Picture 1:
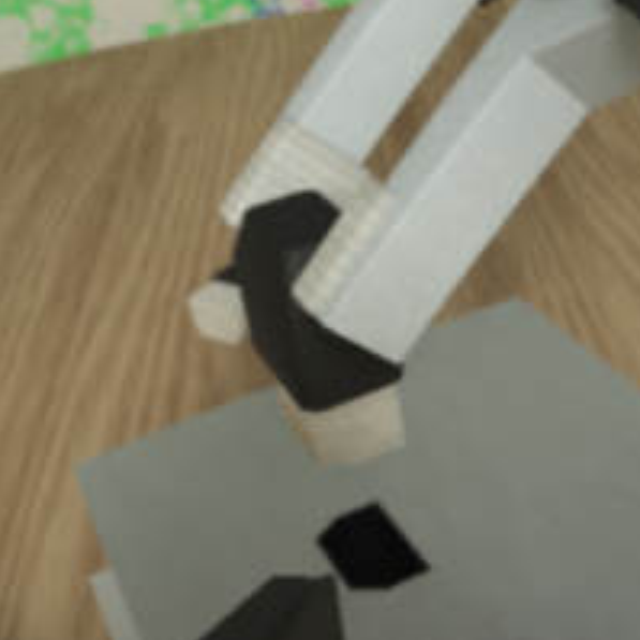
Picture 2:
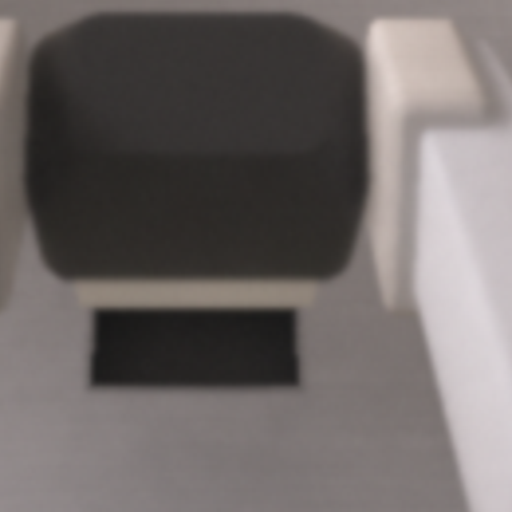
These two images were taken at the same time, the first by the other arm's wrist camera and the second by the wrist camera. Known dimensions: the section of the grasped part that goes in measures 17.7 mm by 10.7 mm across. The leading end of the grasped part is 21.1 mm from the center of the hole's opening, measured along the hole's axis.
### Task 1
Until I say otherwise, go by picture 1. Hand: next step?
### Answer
It's lined up and straight, so push it straight in.
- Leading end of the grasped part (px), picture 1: (339, 427)
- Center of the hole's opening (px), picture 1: (367, 549)
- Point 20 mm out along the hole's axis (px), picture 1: (342, 434)
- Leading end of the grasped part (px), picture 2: (196, 242)
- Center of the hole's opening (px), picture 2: (194, 323)
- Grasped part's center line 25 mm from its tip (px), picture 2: (197, 111)
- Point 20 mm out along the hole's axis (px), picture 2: (194, 248)
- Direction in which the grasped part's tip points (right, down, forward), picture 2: [0.00, 0.44, 0.90]
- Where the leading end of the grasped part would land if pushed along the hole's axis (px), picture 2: (196, 321)
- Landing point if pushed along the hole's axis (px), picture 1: (366, 549)
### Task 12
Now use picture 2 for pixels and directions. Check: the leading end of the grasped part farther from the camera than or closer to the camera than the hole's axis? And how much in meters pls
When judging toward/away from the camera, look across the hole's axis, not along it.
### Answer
Farther, 0.0001 m
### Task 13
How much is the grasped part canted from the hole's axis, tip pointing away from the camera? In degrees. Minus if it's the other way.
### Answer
0
